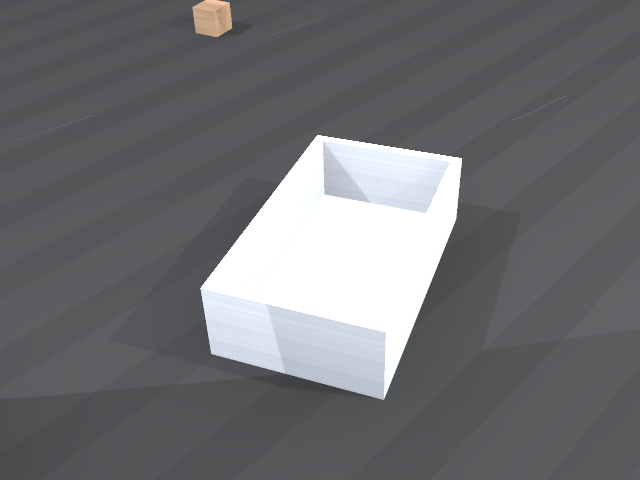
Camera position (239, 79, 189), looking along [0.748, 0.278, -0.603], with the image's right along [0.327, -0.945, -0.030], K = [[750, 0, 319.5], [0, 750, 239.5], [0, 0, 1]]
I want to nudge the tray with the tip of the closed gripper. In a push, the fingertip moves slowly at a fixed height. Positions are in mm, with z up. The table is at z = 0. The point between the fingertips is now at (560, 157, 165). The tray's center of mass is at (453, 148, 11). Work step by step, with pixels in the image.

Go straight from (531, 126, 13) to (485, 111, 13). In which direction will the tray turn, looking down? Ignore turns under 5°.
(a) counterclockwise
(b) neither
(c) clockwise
Center of mass: (346, 257)
Path: (444, 158) to (458, 222)
Looking along the push, its line passes 45 mm left of the center of mass.
Pushing on the left turns it clockwise.
Answer: c
